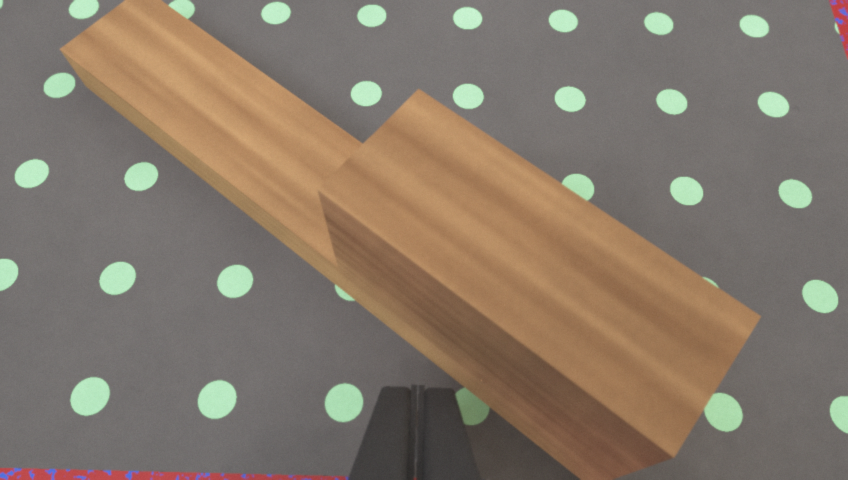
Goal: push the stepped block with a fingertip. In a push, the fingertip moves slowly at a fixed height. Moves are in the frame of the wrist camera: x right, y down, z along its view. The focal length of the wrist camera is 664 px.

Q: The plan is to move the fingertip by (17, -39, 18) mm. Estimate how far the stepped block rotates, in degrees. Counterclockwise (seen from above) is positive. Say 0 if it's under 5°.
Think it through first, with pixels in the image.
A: The push goes from (417, 406) to (495, 211).
In the image, it goes mostly up.
The center of mass is at (416, 242).
The push's line passes right of the center of mass.
Pushing up, right of the center of mass, turns it counterclockwise.
Answer: 21
